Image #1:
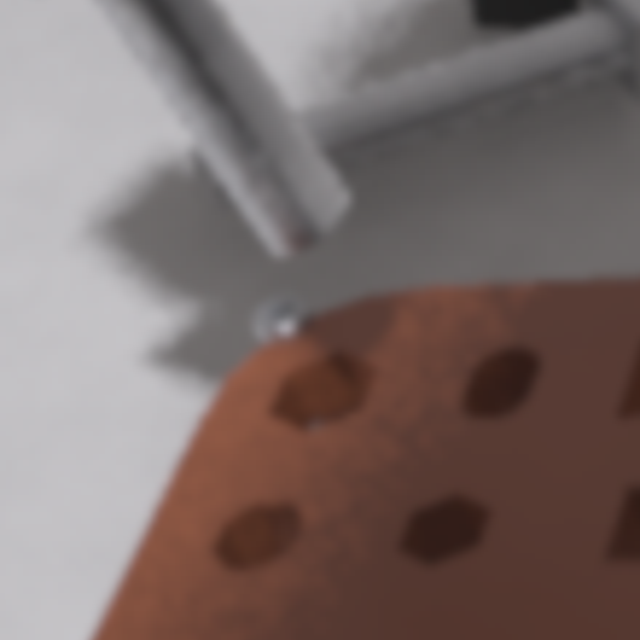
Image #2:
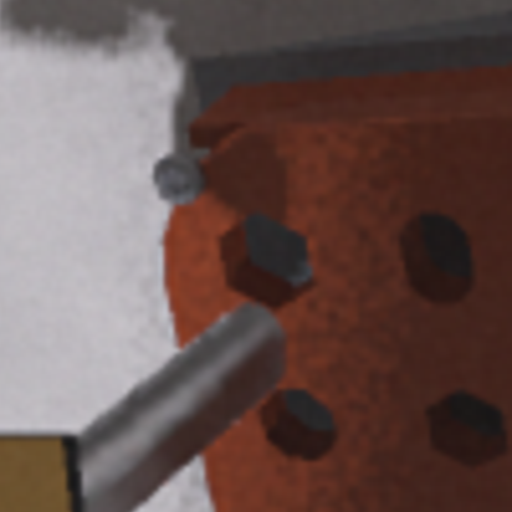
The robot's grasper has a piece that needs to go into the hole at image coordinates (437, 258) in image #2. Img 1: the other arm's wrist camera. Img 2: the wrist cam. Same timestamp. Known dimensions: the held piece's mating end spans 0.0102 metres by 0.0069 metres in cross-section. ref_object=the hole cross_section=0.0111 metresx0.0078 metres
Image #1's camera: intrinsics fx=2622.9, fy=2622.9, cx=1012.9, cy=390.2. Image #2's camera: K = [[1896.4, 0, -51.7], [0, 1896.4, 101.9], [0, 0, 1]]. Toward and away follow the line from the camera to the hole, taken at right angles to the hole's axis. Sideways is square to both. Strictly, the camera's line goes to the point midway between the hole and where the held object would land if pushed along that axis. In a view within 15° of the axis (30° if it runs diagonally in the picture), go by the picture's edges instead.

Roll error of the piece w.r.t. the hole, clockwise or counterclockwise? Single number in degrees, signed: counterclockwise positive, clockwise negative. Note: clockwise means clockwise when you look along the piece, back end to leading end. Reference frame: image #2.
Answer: -14

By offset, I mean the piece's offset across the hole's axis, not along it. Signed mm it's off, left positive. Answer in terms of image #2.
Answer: 12.4 mm

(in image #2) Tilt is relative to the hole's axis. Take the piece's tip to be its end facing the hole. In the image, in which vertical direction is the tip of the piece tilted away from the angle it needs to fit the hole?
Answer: Up

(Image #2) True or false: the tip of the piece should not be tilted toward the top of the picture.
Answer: True

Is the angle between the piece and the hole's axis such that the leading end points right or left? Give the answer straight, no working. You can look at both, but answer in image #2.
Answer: Right

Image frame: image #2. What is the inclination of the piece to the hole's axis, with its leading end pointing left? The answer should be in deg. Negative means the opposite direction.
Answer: -9

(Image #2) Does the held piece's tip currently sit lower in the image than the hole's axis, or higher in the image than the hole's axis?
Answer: Lower

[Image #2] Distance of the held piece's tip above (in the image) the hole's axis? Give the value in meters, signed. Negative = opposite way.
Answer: -0.0032

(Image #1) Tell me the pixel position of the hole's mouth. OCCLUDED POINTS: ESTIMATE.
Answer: (501,382)

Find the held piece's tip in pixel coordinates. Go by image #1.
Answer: (310,221)

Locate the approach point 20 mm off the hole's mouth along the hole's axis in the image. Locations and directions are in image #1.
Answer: (438,239)

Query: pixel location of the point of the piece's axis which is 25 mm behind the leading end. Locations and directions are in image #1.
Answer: (176,26)

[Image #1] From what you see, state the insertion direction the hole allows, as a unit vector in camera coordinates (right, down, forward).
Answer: [0.18, 0.72, 0.67]

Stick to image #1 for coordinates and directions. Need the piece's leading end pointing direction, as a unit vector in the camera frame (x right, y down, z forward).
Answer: [0.34, 0.70, 0.63]

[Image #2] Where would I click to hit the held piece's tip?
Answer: (255,347)

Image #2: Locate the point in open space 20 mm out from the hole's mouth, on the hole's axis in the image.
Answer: (382,335)

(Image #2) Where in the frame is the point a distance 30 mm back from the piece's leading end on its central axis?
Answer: (92,483)

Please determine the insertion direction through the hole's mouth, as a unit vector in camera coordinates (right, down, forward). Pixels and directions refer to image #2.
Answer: [0.49, -0.32, 0.81]

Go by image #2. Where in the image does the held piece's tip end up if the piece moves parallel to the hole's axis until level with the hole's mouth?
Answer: (327,260)

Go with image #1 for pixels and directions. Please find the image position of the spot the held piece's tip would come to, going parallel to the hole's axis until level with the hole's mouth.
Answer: (390,387)
